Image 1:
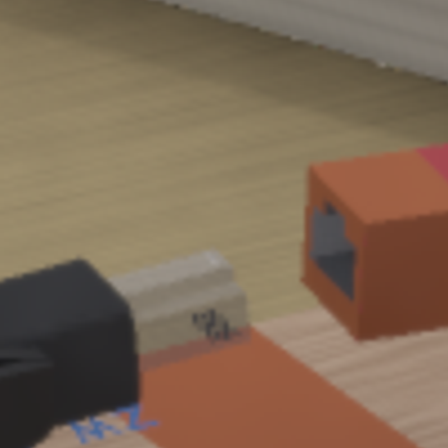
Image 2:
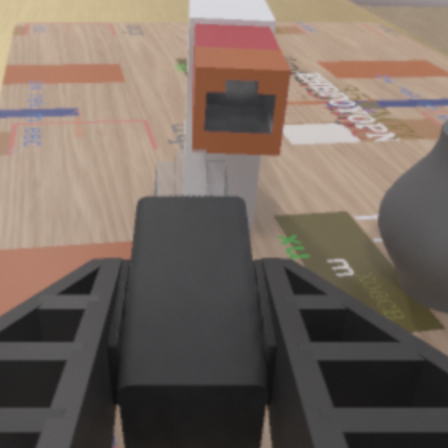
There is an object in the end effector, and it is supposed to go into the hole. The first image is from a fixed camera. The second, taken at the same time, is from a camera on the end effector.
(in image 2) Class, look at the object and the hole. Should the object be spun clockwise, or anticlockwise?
clockwise
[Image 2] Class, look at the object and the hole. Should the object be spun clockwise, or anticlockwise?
clockwise
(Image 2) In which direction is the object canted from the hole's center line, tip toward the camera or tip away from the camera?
toward
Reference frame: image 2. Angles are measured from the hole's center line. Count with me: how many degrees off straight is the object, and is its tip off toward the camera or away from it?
8 degrees, toward the camera.
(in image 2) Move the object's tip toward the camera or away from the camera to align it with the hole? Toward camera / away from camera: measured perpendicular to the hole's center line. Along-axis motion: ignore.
toward
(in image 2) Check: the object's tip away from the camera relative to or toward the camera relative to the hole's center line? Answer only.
away
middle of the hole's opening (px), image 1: (332, 253)
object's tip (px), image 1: (230, 296)
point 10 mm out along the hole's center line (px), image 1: (254, 265)
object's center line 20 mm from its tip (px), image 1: (74, 340)
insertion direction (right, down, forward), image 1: [0.96, -0.14, 0.24]
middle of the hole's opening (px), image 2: (239, 113)
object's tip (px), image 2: (190, 177)
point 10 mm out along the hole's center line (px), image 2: (243, 134)
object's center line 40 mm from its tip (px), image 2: (192, 359)
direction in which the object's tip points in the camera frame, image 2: [-0.01, -0.65, 0.76]
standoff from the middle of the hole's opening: 9.1 mm
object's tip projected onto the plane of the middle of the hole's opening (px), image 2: (190, 155)
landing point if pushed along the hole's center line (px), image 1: (300, 285)
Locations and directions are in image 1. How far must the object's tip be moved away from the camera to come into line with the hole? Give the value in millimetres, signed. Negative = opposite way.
-11.3
